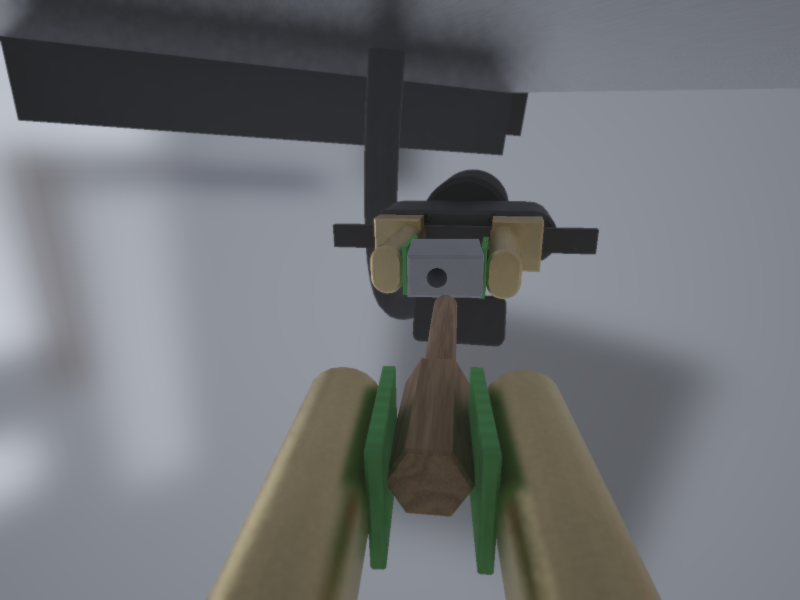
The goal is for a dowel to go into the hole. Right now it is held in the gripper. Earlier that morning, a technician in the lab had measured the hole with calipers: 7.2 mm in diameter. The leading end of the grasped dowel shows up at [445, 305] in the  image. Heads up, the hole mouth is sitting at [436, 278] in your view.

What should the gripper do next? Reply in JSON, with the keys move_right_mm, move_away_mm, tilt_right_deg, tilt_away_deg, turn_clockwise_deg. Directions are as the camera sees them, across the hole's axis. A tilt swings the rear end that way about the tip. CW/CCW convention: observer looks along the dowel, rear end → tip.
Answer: {"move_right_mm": -3.0, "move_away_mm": 0.0, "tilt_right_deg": 2, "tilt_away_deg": 1, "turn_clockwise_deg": 0}
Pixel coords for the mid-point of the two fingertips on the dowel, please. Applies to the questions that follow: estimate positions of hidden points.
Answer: [432, 415]
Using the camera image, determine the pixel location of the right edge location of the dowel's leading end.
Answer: [455, 305]
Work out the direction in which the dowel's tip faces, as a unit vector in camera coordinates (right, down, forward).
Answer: [0.13, -0.32, 0.94]
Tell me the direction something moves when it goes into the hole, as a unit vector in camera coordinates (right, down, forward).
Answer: [0.09, -0.33, 0.94]
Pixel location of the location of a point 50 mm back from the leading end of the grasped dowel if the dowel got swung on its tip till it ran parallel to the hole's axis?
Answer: [445, 397]
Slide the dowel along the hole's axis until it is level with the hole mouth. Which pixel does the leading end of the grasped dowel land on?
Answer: [445, 278]
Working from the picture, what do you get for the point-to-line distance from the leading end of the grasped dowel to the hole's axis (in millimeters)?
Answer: 3.0 mm
